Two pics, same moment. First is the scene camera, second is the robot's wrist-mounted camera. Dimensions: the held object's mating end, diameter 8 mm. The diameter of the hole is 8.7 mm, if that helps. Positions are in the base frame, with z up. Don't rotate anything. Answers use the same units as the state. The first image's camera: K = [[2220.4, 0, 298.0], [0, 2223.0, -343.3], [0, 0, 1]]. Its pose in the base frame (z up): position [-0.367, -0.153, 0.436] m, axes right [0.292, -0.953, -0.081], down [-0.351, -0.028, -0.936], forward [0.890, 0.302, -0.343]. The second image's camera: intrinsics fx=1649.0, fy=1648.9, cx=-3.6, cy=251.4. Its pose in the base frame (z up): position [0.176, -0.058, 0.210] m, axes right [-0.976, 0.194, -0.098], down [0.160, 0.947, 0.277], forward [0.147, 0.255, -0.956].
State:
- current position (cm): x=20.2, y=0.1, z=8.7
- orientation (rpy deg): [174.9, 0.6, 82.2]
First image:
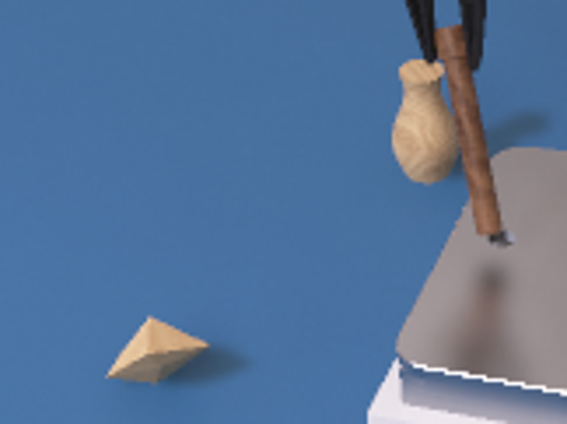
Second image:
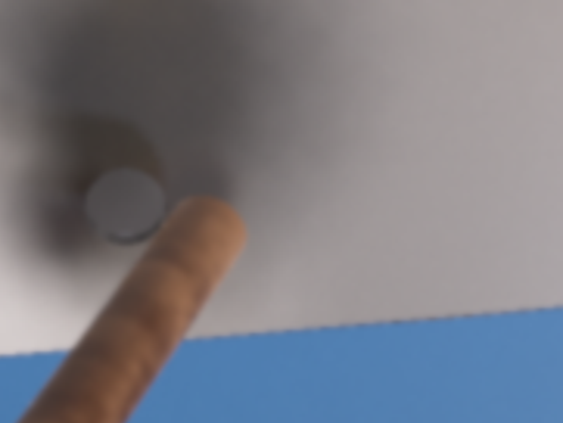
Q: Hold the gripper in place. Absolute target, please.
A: x=20.2, y=0.1, z=8.7
